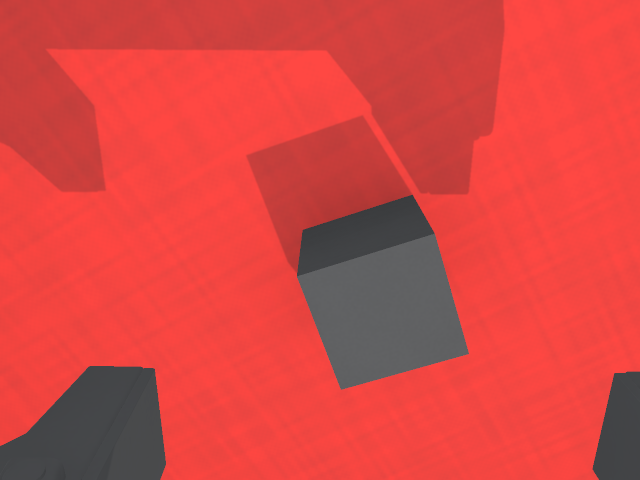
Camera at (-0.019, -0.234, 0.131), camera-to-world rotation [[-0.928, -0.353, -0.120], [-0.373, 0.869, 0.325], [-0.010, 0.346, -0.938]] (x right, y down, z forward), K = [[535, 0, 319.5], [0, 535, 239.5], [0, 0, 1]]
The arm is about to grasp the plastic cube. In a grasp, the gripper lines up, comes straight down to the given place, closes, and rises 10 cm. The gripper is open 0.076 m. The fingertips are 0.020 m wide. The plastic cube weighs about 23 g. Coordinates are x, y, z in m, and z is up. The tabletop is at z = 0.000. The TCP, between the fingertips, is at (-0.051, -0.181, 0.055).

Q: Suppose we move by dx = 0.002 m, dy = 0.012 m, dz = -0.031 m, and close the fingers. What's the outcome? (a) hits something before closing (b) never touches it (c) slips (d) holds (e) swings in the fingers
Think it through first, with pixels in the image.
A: Open fingertips: (178, 367) and (503, 370)
Their height above the table: 0.024 m
Way in: clear.
The fingers overlap it by 0.006 m from their tips.
Width at the pads: 0.030 m
Once gripped, the pads press on it about 5° from head-on.
Weight: about 23 g
Center of mass: (378, 286), 0.012 m horizontally from the middle of where it's gripped
The pads can hold that.
Answer: d
